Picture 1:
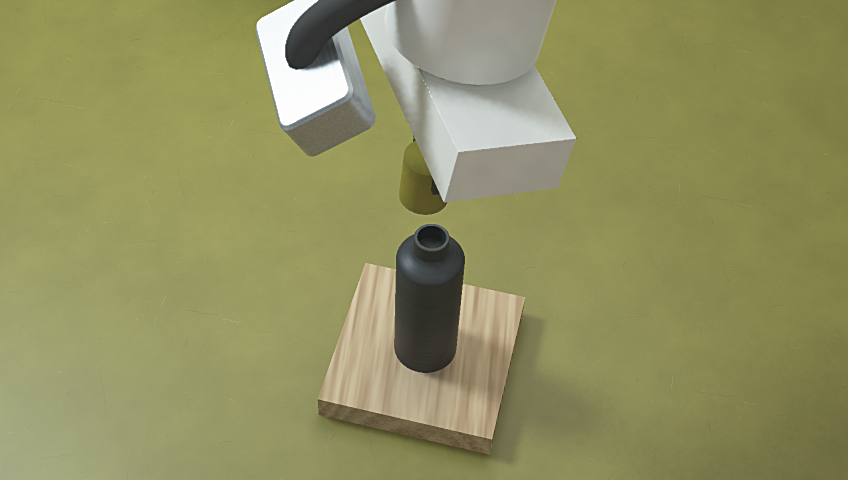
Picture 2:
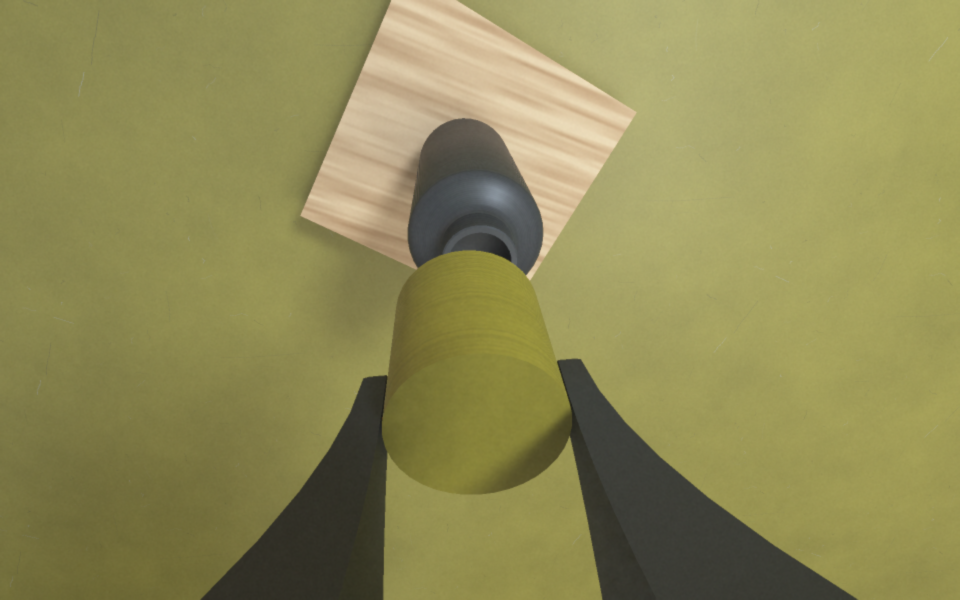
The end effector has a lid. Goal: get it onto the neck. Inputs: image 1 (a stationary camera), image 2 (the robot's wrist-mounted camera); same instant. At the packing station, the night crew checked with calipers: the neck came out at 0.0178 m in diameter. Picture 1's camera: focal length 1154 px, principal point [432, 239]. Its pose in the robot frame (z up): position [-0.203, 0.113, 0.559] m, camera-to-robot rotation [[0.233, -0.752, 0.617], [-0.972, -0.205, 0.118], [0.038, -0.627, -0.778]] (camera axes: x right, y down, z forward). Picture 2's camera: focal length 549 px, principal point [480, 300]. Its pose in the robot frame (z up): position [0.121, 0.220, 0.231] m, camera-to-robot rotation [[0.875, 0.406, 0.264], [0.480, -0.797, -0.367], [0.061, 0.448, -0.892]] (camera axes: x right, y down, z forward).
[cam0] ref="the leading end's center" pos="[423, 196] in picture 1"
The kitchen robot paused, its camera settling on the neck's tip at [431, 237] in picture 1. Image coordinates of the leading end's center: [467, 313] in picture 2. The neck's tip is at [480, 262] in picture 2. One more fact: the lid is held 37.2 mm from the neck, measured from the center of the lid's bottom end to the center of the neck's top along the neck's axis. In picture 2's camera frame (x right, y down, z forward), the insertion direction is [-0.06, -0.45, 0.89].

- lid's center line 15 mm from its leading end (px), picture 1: [426, 174]
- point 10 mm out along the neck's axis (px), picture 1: [432, 224]
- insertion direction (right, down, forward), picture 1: [-0.04, 0.63, 0.78]
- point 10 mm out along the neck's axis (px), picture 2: [482, 280]
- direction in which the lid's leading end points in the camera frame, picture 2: [-0.07, -0.51, 0.86]
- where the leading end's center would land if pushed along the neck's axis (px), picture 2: [460, 235]
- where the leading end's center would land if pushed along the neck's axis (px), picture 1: [421, 246]
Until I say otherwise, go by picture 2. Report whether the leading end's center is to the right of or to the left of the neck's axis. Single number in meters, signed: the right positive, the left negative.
-0.0036
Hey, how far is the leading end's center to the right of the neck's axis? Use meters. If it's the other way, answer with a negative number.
-0.0036
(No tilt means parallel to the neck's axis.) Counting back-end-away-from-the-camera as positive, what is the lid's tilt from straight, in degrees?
4.2 degrees
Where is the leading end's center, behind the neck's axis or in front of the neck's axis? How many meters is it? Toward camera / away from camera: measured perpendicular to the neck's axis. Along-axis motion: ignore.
in front, 0.0071 m
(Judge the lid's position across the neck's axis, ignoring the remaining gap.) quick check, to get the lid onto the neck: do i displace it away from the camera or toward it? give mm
away from the camera, 7.1 mm
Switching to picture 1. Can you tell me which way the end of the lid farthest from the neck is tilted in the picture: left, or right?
Right
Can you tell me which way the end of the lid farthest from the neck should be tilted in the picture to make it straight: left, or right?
Left
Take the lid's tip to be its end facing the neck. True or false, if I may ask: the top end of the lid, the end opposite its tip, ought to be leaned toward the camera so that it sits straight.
True
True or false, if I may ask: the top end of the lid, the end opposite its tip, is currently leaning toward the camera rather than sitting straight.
False
